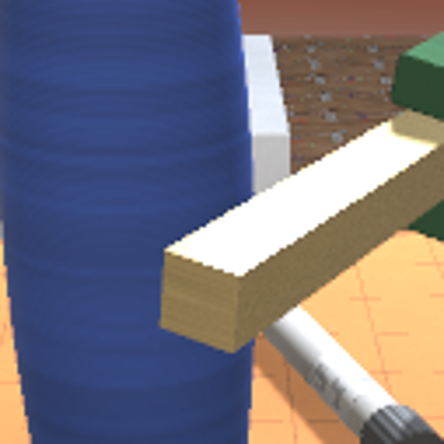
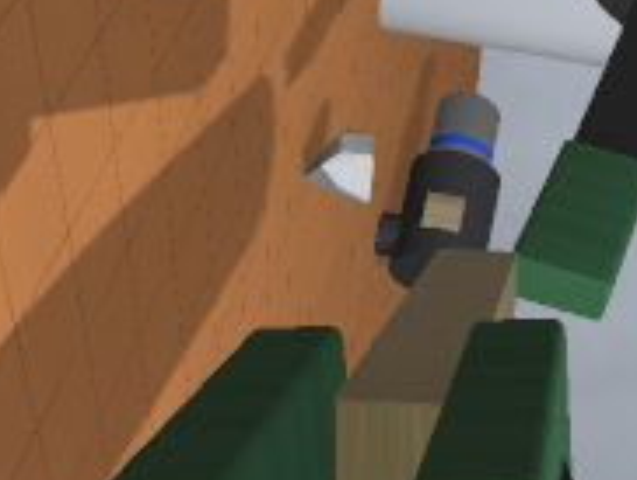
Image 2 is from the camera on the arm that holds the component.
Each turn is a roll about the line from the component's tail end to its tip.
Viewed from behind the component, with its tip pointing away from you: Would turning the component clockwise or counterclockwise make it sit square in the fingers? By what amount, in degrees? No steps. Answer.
counterclockwise, 4.8°
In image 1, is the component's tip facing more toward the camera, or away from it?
toward
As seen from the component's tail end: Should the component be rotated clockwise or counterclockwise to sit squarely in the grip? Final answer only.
counterclockwise
